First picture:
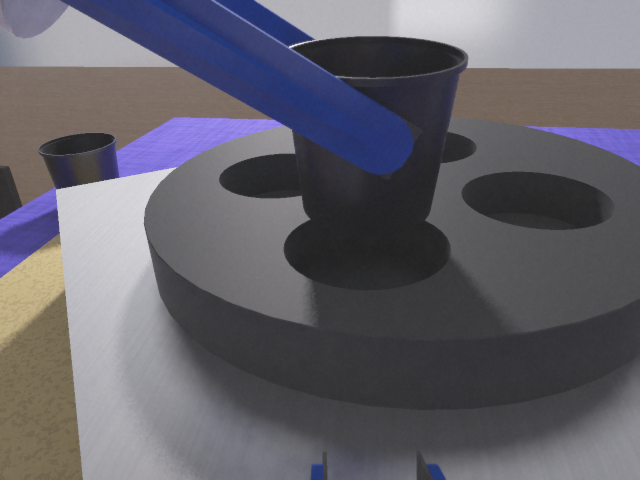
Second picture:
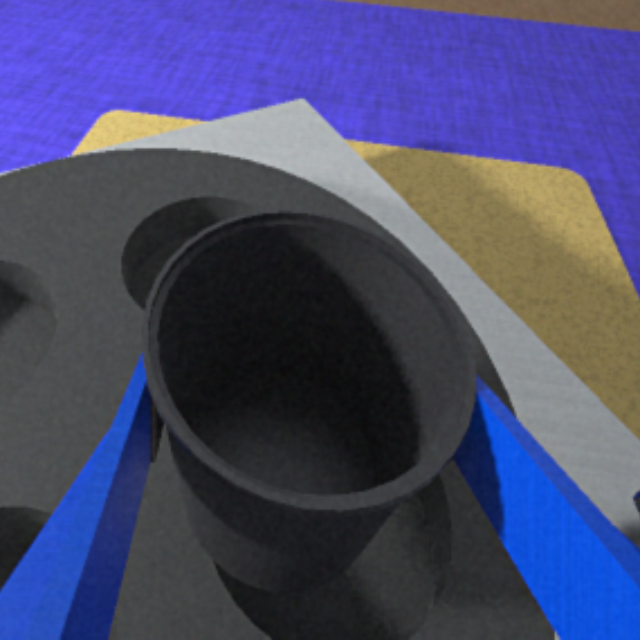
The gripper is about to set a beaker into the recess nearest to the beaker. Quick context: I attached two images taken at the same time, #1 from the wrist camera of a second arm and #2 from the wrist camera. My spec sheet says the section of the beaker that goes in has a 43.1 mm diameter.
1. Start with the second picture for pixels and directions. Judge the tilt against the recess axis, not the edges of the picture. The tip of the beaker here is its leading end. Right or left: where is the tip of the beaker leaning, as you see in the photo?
left
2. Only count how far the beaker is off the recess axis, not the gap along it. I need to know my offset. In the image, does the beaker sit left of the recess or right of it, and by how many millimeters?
Left of it, 10.6 mm
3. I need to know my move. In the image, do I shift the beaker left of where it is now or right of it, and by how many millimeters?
Right of it, 10.6 mm
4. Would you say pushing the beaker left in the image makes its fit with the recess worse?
Yes
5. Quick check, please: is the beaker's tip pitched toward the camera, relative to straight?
Yes
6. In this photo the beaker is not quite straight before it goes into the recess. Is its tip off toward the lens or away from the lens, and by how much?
Toward the lens, 2°
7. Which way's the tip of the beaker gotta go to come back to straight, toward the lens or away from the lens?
Away
